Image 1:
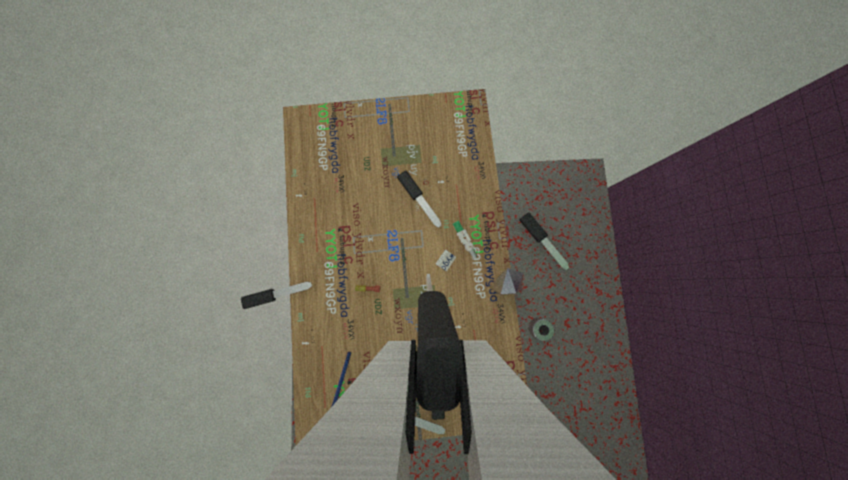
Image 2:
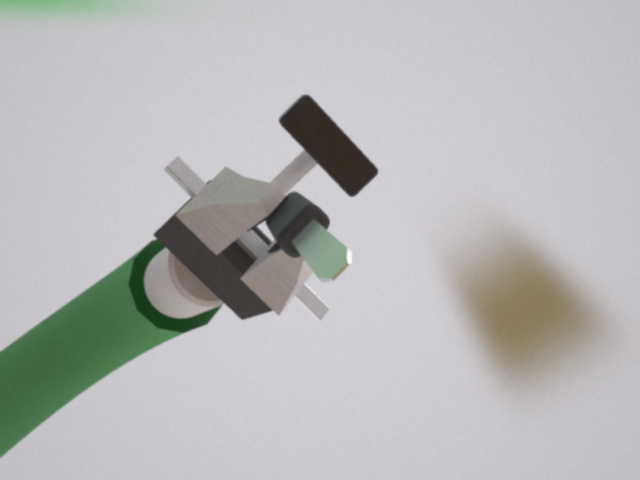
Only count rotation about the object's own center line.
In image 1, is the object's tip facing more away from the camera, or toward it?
away

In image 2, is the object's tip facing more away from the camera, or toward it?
toward
